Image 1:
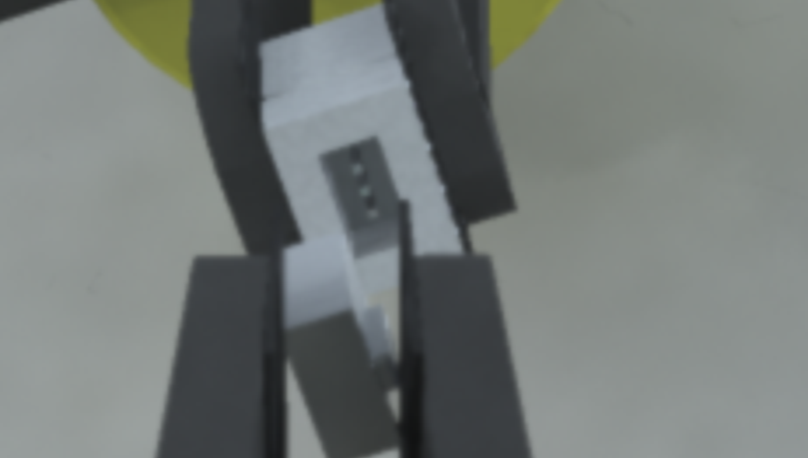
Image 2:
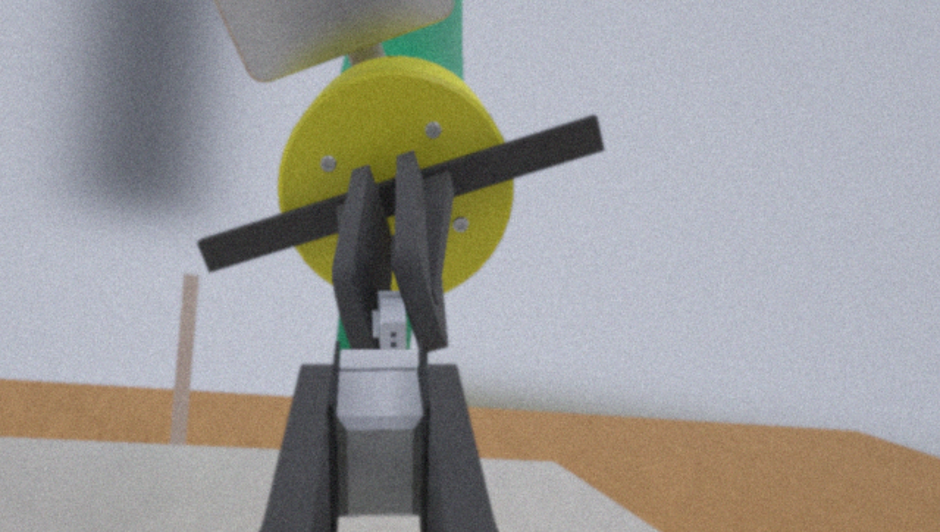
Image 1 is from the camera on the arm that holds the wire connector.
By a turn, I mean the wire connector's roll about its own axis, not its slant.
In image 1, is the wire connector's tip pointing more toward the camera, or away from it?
away

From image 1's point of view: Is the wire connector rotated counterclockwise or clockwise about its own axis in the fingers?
counterclockwise

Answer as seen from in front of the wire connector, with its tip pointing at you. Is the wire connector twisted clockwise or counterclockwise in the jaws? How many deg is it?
clockwise, 18°

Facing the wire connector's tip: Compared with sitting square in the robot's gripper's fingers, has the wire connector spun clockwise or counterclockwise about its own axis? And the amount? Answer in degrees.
clockwise, 18°

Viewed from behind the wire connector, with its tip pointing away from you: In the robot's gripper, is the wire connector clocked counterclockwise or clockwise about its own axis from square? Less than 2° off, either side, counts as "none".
counterclockwise
